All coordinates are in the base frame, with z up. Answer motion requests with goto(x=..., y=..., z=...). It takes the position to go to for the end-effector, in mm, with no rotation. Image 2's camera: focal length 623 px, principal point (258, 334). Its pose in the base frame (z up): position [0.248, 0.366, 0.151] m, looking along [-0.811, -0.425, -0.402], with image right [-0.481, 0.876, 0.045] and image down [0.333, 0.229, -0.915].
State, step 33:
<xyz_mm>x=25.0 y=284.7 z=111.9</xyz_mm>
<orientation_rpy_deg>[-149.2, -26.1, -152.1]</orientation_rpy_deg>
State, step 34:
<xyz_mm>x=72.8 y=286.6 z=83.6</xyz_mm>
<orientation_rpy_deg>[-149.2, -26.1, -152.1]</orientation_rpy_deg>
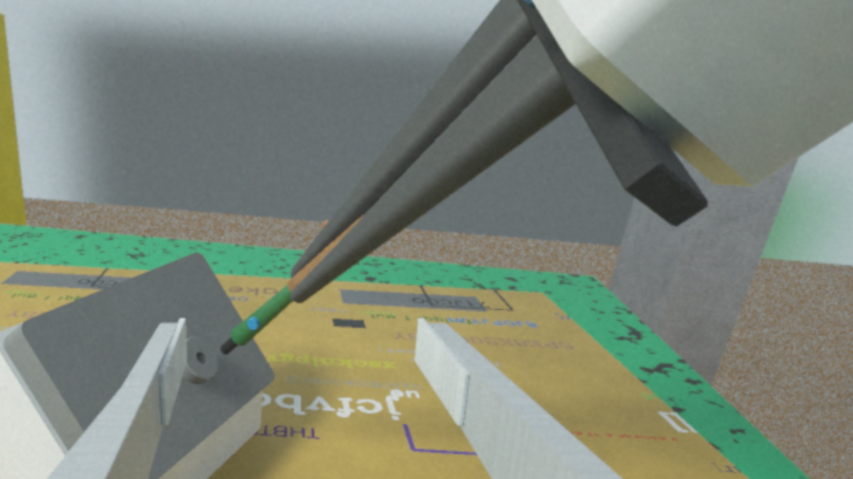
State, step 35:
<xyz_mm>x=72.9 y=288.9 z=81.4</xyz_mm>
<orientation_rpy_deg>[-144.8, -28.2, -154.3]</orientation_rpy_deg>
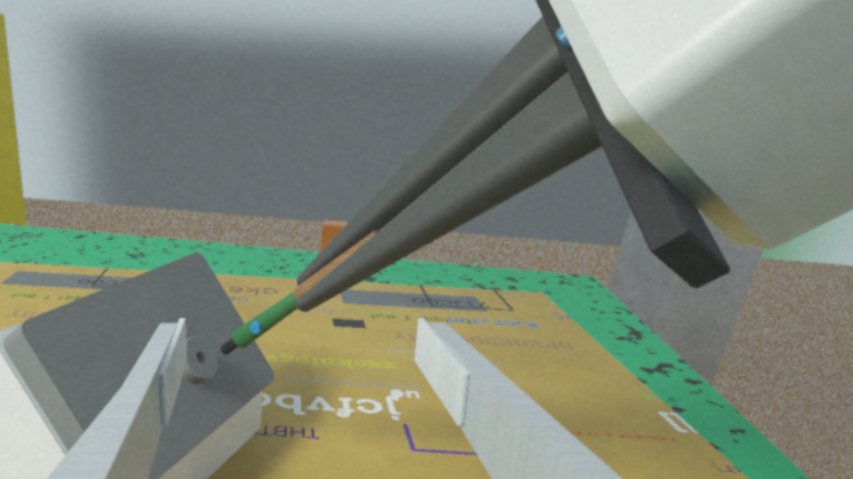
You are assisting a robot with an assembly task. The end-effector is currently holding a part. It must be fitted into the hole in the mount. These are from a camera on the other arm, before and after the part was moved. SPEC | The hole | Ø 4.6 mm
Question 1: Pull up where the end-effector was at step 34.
x=72.8 y=286.6 z=83.6

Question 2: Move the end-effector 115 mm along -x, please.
goto(x=-42.1, y=288.9, z=81.4)

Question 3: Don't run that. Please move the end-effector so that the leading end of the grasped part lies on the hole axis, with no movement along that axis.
goto(x=79.2, y=287.6, z=83.0)
